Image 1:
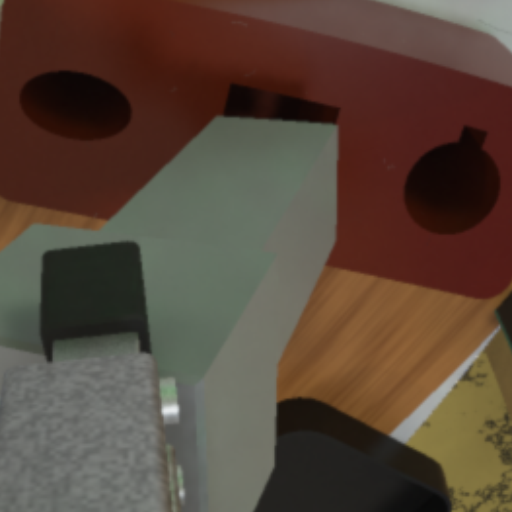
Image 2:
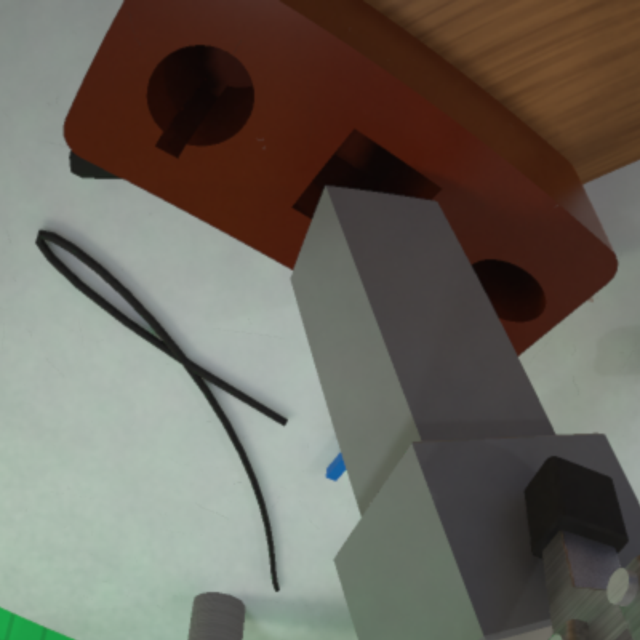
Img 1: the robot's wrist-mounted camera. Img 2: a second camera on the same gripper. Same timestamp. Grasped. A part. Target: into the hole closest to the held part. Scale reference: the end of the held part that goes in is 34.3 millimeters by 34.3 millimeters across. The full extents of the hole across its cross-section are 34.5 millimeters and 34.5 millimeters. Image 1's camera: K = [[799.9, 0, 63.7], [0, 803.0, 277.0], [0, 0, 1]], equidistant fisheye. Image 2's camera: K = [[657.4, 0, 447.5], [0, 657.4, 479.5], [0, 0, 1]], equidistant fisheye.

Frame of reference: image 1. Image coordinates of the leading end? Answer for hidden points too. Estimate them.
(278, 177)
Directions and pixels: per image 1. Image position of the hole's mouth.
(272, 146)
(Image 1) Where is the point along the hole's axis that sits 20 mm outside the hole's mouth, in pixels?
(277, 174)
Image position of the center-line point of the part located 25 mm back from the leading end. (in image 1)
(252, 214)
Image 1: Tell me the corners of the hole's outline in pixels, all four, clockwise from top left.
(230, 82), (340, 108), (309, 206), (205, 183)
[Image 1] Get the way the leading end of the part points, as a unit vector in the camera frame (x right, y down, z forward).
[0.48, -0.48, 0.74]
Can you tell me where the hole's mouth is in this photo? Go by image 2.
(365, 197)
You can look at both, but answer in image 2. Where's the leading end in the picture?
(361, 237)
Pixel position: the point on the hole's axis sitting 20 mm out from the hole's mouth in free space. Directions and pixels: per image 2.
(363, 228)
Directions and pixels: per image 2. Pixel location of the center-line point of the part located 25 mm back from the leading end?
(385, 297)
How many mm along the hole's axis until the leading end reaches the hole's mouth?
23.9 mm
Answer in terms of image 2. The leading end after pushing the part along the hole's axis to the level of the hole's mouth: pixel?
(364, 199)
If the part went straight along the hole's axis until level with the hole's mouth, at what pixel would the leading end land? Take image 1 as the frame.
(272, 142)
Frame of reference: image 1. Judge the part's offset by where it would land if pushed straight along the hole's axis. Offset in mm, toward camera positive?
1.1 mm
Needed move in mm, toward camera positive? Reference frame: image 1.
-1.1 mm
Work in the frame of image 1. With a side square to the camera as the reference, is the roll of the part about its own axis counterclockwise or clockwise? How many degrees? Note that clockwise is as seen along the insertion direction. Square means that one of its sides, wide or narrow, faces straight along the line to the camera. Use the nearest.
33° counterclockwise
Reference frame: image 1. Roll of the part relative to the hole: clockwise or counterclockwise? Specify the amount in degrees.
17° counterclockwise
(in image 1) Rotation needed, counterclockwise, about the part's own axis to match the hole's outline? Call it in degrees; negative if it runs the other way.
-17
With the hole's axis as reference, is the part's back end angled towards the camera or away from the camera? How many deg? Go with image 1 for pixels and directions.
7° towards
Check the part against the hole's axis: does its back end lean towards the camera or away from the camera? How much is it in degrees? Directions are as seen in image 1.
7° towards
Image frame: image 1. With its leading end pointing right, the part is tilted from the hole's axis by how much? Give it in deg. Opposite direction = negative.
19
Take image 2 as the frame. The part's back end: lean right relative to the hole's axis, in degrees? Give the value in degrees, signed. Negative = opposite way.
18
